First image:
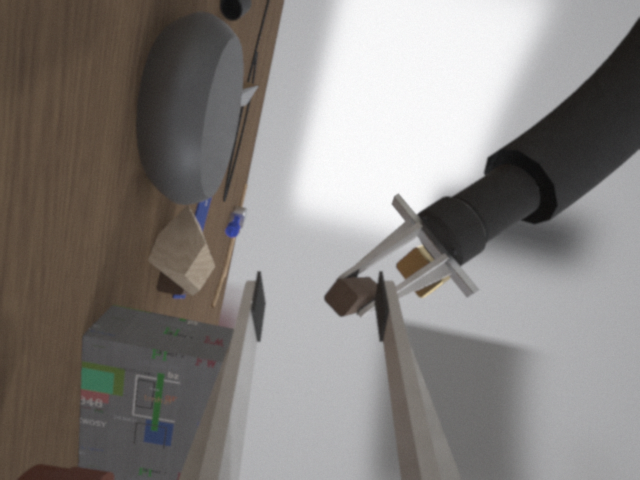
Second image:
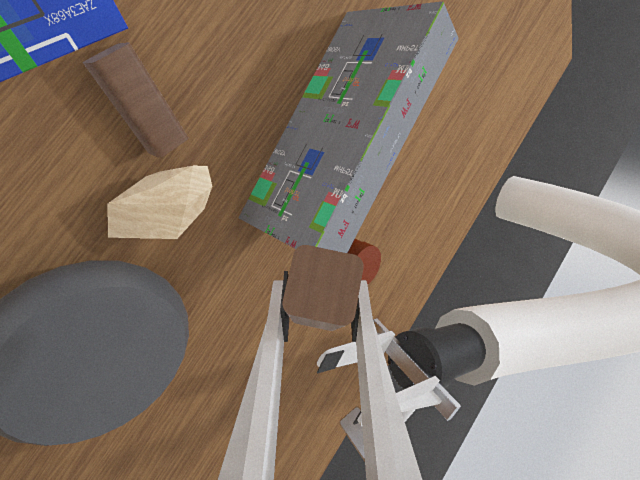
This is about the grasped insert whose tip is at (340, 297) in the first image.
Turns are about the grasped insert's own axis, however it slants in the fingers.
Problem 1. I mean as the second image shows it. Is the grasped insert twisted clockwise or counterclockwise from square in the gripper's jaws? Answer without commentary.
clockwise
